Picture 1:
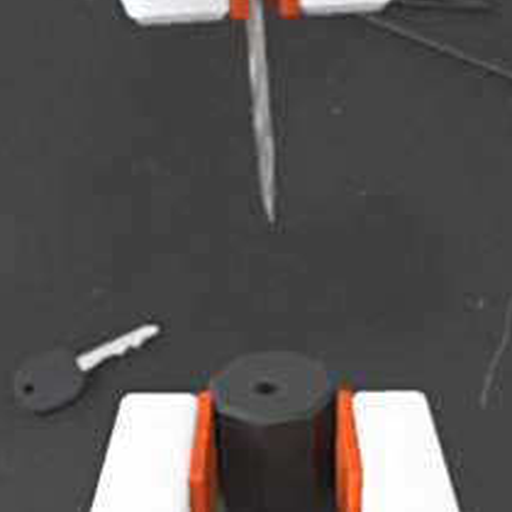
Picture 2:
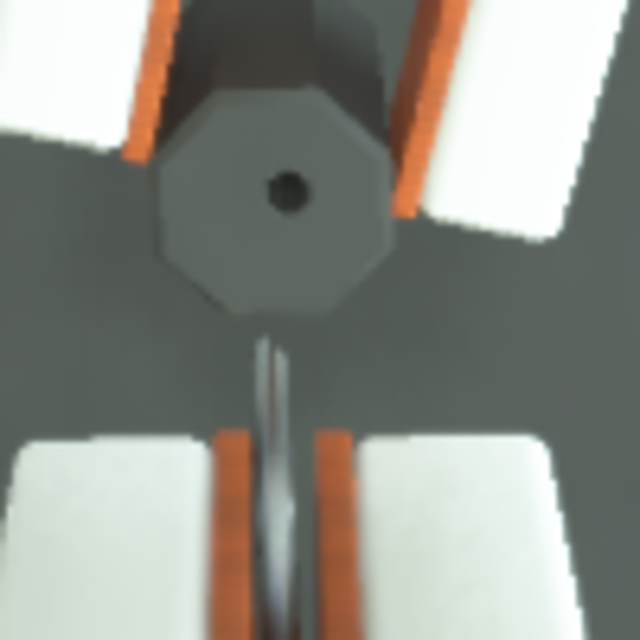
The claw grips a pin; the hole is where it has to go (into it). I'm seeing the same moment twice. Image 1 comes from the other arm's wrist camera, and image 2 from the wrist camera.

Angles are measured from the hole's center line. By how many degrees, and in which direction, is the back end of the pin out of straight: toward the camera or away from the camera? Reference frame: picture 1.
8°, away from the camera
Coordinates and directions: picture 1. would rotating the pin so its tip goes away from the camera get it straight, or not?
yes
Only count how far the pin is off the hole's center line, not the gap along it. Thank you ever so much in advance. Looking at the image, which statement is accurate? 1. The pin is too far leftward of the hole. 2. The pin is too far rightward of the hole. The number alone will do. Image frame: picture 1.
2
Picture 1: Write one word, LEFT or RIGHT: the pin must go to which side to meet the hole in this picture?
LEFT
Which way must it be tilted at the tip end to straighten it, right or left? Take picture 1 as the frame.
left
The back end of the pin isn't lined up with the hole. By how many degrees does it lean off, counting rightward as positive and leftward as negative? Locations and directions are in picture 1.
-3°
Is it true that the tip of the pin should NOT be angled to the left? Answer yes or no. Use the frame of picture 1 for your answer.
no
